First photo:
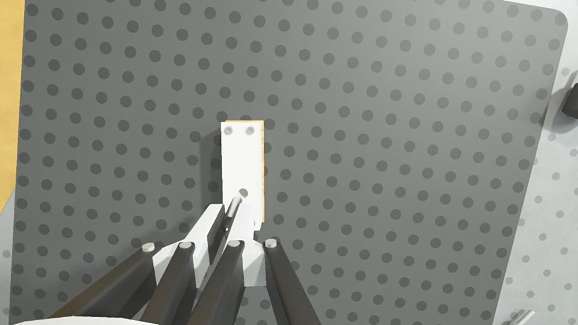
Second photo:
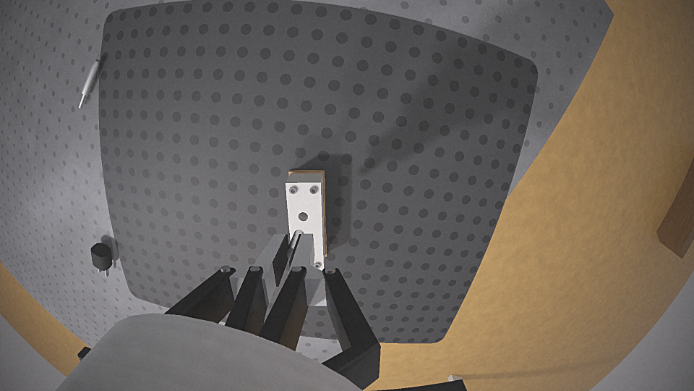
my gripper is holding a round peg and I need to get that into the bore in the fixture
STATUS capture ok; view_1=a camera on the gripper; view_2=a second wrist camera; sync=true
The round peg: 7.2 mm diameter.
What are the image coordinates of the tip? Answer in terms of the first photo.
[237, 201]

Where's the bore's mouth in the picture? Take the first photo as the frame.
[242, 193]

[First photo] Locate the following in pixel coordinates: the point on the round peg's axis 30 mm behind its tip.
[228, 222]

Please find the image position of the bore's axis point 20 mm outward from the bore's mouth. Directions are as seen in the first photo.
[238, 200]

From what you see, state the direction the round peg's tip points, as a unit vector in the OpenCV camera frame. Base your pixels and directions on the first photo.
[-0.02, -0.25, 0.97]

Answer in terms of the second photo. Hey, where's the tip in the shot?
[299, 234]

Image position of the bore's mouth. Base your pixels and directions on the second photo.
[303, 216]

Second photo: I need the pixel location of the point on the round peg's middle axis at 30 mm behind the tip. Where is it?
[292, 253]

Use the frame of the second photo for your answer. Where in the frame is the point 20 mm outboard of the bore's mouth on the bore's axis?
[300, 229]

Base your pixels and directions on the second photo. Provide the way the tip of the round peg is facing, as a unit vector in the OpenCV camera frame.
[-0.02, -0.25, 0.97]

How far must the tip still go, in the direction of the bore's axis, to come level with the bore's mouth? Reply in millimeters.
26.2 mm

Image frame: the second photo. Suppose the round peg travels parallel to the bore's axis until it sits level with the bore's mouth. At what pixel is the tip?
[303, 217]

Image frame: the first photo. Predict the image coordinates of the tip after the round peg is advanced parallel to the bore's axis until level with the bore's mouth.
[242, 192]

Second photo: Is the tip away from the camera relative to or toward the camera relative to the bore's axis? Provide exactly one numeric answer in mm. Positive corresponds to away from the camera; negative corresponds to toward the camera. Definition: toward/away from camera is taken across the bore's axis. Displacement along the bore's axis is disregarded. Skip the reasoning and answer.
0.6

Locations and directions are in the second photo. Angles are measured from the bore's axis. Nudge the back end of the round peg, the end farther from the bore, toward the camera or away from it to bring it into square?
Away from it

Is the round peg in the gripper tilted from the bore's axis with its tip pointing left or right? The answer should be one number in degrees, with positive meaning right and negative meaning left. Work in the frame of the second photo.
3

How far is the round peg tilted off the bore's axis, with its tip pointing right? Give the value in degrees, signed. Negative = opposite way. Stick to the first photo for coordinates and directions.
-1

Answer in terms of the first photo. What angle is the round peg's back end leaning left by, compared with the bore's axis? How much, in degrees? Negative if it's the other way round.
-1
